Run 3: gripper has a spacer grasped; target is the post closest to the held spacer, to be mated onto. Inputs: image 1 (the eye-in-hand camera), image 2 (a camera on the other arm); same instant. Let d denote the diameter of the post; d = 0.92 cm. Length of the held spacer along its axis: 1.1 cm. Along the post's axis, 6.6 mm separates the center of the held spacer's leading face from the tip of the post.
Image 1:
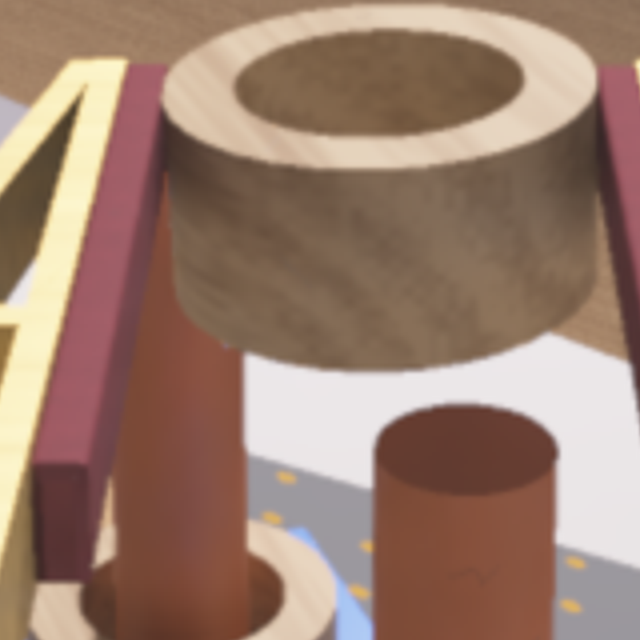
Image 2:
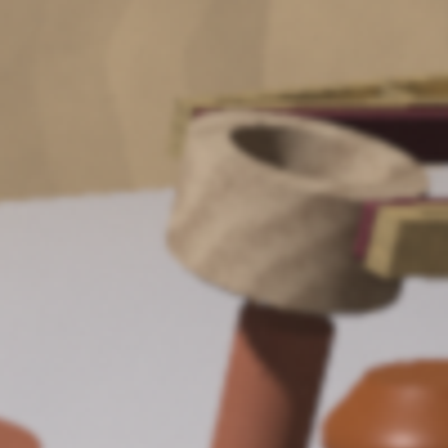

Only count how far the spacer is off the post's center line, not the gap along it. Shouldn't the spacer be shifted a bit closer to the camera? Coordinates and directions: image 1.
Yes
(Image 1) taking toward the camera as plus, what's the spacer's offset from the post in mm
-6 mm
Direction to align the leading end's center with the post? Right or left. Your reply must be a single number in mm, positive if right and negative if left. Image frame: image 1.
4
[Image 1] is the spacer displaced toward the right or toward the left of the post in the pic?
toward the left
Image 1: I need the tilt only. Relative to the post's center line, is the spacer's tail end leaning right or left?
left
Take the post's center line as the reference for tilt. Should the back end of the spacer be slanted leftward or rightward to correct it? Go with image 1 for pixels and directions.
It should be slanted rightward.
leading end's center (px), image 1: [386, 276]
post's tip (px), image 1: [466, 447]
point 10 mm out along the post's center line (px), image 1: [469, 263]
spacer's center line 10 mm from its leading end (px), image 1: [379, 92]
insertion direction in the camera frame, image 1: [-0.01, 0.94, 0.34]
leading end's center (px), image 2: [282, 267]
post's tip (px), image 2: [288, 317]
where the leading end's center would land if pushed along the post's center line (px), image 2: [268, 337]
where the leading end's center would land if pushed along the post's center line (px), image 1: [385, 392]
